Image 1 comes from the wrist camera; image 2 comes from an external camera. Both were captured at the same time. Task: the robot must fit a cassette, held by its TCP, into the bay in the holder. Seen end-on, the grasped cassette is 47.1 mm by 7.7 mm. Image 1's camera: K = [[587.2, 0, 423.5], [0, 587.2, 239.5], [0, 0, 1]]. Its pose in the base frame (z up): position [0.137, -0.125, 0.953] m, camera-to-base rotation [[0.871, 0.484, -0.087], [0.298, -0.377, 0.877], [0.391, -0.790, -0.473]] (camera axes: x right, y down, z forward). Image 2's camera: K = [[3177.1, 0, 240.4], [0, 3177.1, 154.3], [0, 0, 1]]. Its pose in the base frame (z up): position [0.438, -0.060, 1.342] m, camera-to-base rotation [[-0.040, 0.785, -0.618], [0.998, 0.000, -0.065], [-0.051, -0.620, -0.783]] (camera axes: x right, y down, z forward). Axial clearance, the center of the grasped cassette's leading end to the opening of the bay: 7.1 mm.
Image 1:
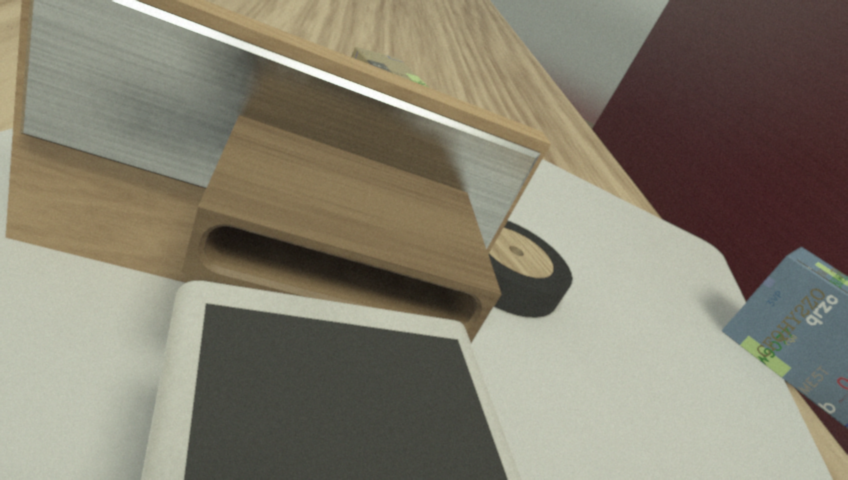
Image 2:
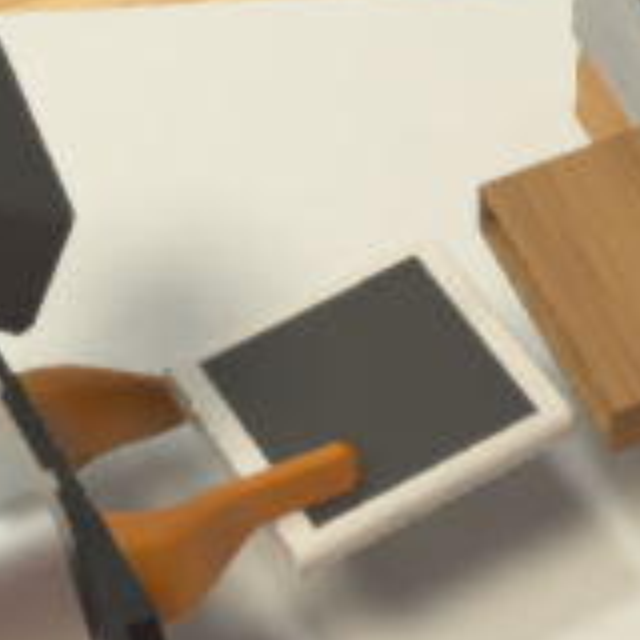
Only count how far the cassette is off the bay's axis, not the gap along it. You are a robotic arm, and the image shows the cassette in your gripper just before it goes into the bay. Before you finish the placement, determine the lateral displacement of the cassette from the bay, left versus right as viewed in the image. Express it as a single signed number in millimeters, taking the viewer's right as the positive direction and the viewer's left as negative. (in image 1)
-2.5 mm

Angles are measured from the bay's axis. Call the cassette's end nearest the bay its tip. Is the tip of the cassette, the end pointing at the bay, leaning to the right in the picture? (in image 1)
No

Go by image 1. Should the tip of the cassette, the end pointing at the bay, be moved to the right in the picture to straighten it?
Yes

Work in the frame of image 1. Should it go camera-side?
Yes.

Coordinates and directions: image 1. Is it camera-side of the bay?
No.

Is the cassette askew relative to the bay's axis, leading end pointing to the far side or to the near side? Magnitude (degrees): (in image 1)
2.5 degrees to the near side

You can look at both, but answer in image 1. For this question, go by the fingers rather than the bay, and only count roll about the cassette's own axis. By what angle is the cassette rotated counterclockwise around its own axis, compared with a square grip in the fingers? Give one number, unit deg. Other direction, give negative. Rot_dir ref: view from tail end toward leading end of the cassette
-24.9

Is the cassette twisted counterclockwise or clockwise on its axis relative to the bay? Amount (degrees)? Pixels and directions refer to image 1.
1.2 degrees counterclockwise
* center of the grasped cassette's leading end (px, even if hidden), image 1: (332, 318)
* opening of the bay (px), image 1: (348, 283)
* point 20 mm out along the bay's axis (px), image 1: (347, 369)
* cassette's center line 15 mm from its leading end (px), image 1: (341, 391)
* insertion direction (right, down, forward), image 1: [-0.10, -0.55, 0.83]
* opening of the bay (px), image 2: (543, 317)
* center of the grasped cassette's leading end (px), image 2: (501, 331)
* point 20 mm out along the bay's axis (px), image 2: (437, 357)
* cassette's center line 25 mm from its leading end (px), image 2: (377, 395)
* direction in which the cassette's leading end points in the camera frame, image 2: [0.87, -0.42, 0.27]
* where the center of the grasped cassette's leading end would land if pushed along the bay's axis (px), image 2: (538, 317)
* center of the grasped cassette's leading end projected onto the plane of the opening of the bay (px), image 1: (333, 291)

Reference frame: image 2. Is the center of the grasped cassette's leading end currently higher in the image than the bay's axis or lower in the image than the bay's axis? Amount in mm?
0.3 mm higher
